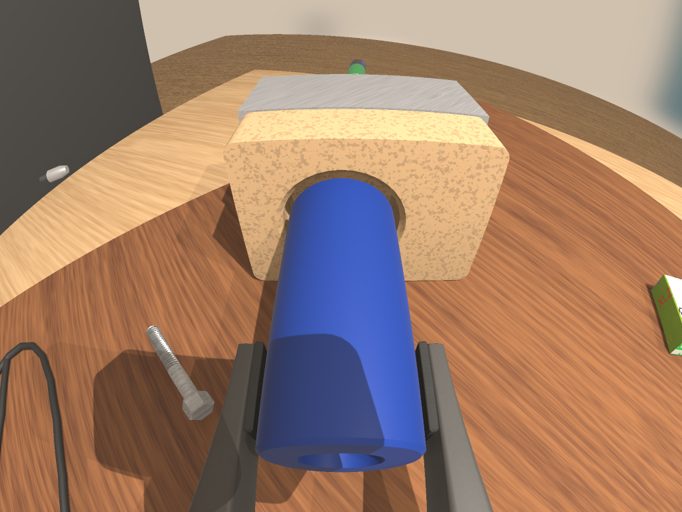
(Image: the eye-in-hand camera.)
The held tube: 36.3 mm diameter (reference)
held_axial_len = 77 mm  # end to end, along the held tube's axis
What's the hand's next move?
It's lined up and straight, so push it straight in.
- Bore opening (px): [341, 225]
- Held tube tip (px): [341, 222]
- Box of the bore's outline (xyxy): [282, 175, 400, 264]
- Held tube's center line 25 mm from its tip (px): [341, 277]
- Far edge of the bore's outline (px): [341, 265]
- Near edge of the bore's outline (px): [341, 175]
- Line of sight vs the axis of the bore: 41.1°
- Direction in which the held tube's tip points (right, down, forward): [0.00, -0.71, 0.70]
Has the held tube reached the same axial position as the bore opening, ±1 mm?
Yes
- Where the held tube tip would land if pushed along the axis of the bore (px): [341, 221]
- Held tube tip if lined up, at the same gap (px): [341, 226]
